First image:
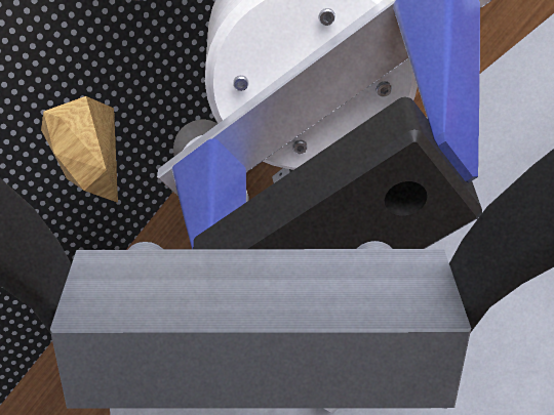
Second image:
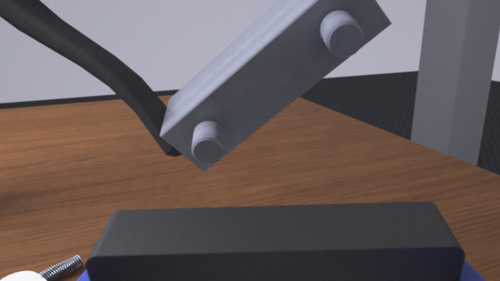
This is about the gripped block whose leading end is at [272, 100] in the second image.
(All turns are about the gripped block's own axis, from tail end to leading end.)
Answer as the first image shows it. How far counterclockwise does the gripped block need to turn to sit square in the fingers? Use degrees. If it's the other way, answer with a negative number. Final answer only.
0
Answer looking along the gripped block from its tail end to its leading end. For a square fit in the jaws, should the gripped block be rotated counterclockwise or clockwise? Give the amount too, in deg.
0°
